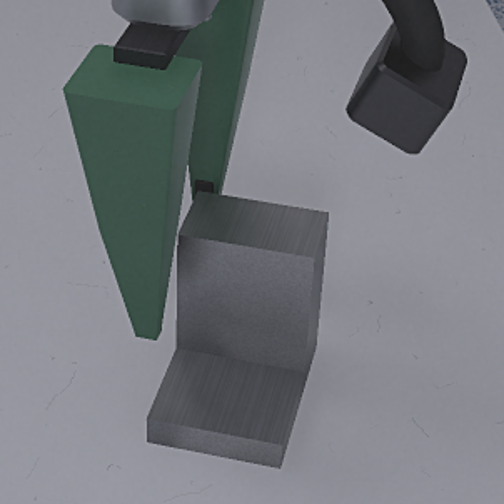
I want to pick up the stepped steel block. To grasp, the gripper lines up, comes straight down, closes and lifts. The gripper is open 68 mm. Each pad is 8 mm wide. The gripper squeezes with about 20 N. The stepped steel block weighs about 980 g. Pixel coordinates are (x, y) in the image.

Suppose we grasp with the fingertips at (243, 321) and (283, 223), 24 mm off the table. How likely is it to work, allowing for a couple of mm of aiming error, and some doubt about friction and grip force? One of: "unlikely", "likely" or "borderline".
unlikely
